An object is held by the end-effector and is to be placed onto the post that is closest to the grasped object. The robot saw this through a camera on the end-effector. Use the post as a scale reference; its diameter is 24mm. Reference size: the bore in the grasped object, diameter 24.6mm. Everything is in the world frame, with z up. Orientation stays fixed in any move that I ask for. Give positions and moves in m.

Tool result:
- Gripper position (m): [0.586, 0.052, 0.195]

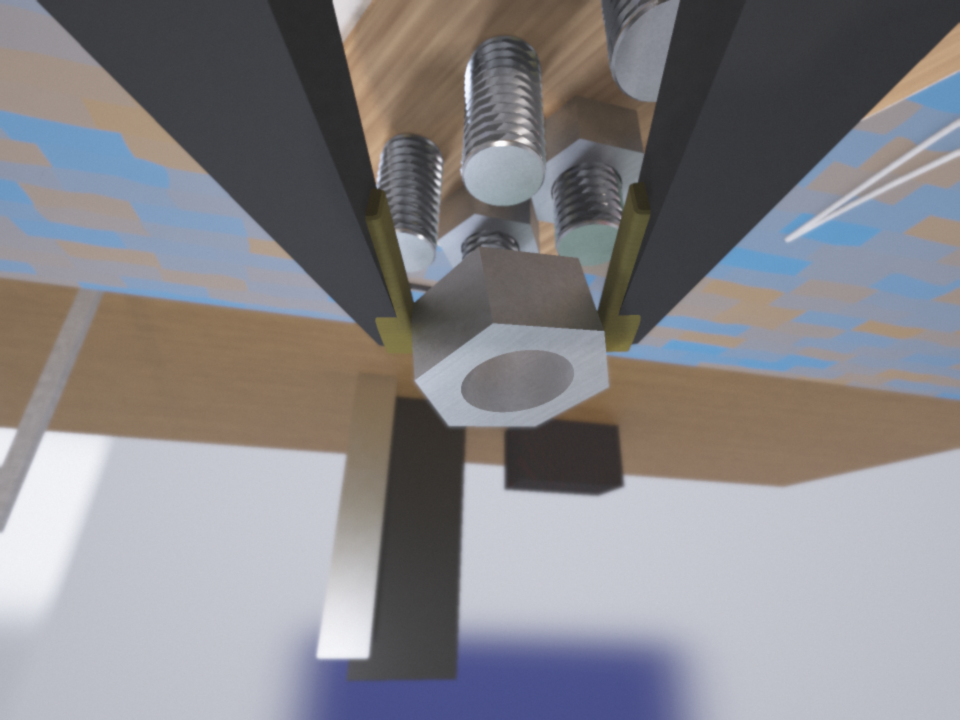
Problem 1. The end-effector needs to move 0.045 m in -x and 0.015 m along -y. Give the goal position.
[0.541, 0.037, 0.195]

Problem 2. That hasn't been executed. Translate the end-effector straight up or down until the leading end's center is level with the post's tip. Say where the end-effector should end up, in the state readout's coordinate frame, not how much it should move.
[0.586, 0.052, 0.152]
